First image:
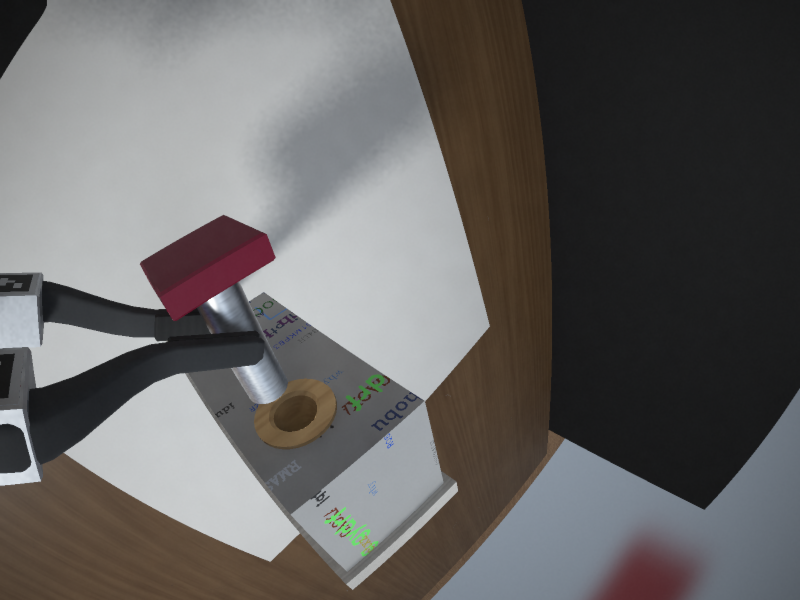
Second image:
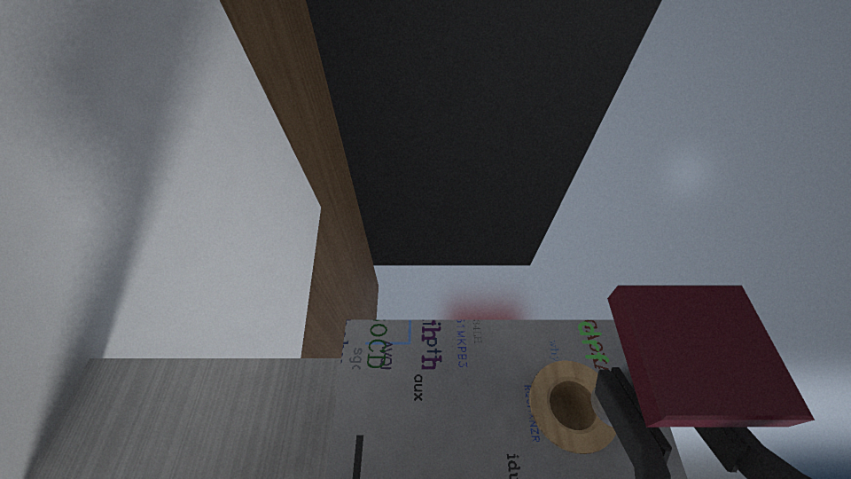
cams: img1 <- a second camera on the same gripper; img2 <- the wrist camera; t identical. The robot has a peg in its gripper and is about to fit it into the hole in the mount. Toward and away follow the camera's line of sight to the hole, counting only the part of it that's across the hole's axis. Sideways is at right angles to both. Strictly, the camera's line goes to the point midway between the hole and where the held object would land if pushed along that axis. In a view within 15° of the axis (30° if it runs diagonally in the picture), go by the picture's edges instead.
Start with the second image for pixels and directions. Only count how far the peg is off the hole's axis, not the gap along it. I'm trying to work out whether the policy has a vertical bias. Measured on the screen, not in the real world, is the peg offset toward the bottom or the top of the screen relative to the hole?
Bottom
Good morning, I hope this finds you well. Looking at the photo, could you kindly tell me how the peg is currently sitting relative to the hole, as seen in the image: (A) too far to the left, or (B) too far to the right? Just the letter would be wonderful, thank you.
B
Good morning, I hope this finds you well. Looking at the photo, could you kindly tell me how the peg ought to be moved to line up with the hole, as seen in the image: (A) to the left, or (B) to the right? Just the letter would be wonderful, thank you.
A
